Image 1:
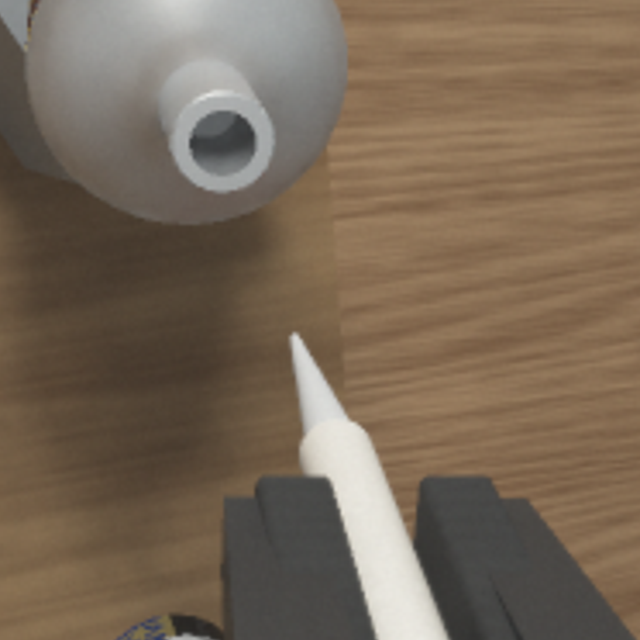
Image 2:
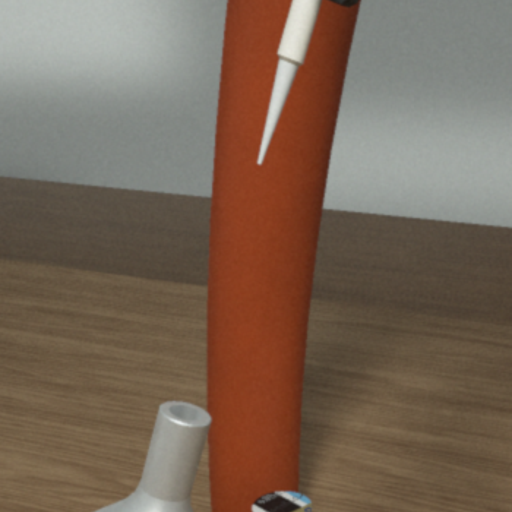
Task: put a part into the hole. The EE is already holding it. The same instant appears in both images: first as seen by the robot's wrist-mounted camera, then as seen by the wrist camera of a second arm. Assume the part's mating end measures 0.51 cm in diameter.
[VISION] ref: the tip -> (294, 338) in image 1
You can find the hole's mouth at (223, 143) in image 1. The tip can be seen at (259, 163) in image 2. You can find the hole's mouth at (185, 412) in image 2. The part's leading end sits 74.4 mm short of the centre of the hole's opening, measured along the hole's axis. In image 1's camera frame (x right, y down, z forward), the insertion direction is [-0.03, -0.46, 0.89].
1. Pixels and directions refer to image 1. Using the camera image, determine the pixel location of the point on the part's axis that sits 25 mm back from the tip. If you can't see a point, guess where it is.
(332, 445)
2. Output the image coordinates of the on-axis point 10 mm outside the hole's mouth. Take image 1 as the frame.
(230, 159)
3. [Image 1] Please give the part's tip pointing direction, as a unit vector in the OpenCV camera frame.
[-0.03, -0.50, 0.86]
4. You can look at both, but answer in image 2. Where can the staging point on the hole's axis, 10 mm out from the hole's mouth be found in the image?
(193, 382)
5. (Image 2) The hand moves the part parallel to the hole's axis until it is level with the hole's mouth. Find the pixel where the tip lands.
(192, 410)
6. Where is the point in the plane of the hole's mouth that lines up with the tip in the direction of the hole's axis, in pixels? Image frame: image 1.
(222, 166)
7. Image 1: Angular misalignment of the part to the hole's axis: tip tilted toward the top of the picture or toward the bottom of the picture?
Up
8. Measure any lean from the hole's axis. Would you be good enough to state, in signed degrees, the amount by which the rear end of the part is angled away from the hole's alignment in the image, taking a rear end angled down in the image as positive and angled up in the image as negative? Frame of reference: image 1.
+3°
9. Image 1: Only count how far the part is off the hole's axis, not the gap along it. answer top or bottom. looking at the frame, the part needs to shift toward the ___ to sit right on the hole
top
